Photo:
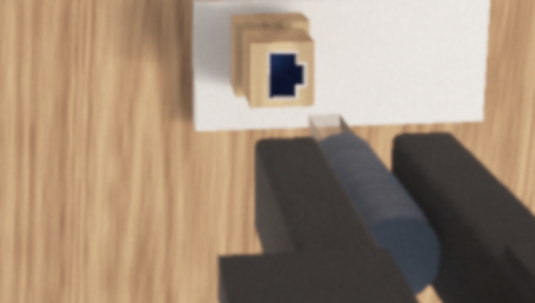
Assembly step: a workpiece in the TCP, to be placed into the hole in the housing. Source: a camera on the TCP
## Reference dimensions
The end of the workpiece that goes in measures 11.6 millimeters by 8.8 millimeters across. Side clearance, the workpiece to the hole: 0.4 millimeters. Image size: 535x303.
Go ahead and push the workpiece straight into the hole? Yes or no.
Yes. It's lined up and straight, so guide it straight in.
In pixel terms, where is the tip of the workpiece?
(323, 140)
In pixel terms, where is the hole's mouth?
(282, 75)
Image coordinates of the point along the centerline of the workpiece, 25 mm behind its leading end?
(353, 188)
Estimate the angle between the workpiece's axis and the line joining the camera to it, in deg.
24
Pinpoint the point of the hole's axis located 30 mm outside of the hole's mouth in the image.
(305, 111)
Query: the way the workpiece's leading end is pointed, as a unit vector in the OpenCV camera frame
[-0.04, -0.21, 0.98]
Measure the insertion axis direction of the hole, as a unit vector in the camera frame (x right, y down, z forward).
[-0.04, -0.21, 0.98]
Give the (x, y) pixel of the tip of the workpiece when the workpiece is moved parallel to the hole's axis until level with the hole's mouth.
(282, 75)
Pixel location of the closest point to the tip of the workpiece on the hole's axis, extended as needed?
(323, 140)
